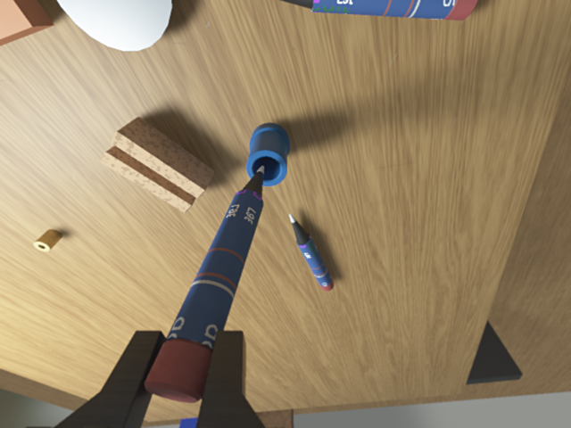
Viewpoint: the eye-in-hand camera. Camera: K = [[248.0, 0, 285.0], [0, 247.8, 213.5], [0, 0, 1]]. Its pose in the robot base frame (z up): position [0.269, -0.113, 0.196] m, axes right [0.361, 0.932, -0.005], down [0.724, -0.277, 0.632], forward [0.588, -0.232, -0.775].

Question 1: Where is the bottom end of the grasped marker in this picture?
(262, 166)
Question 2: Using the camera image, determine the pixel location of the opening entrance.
(266, 169)
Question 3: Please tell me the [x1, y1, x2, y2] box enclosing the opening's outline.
[252, 156, 280, 181]
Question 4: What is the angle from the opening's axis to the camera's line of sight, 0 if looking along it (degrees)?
29
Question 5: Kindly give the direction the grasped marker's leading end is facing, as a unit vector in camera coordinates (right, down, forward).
[0.14, -0.66, 0.74]
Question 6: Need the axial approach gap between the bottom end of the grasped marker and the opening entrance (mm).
1.3
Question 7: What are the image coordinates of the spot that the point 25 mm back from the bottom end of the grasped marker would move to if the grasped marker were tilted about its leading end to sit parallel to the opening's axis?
(259, 187)
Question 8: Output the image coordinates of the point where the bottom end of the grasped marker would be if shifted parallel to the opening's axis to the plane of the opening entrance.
(262, 165)
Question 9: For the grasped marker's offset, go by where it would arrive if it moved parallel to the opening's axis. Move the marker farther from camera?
Yes
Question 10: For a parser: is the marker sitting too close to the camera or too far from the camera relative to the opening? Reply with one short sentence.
It is too close to the camera.
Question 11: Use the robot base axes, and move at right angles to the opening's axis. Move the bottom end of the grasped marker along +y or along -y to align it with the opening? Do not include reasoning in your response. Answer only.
+y
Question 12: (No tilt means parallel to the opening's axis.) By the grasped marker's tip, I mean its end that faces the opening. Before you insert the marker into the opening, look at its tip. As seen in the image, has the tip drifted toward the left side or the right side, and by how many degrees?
The right side, 7 degrees
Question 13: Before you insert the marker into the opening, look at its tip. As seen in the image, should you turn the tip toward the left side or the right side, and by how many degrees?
The left side, 7 degrees
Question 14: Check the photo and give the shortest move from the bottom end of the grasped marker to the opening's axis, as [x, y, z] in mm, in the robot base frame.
[3.5, 1.4, 0.0]
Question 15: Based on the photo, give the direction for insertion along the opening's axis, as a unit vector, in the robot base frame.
[0.00, 0.00, -1.00]
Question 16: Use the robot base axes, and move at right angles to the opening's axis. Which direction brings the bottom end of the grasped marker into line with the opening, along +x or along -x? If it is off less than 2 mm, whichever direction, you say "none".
+x
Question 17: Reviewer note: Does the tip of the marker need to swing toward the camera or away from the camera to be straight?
The tip needs to swing 4° away from the camera.
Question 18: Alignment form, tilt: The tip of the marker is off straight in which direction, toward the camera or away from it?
The tip is off straight by 4° toward the camera.
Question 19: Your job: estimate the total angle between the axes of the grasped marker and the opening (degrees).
8
